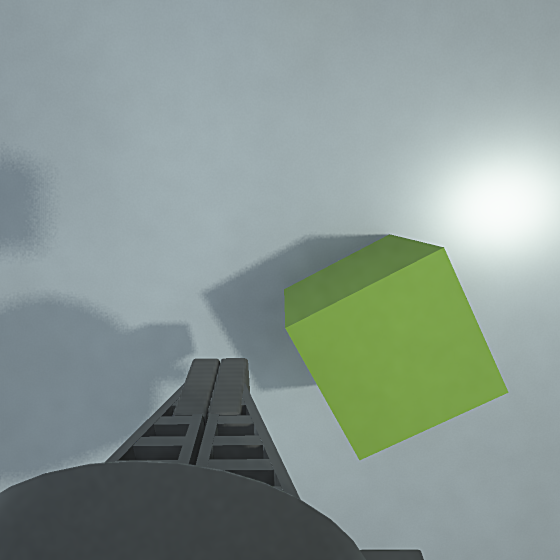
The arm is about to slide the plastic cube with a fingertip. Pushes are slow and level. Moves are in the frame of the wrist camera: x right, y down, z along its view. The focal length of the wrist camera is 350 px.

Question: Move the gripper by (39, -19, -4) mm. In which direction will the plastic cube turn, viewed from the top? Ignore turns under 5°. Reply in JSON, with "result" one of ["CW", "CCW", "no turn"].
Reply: {"result": "CW"}

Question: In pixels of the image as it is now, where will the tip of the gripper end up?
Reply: (333, 324)

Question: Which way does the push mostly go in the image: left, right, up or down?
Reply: right

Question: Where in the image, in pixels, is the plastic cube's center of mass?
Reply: (376, 331)

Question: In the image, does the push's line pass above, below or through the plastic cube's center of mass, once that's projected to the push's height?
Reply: Above it
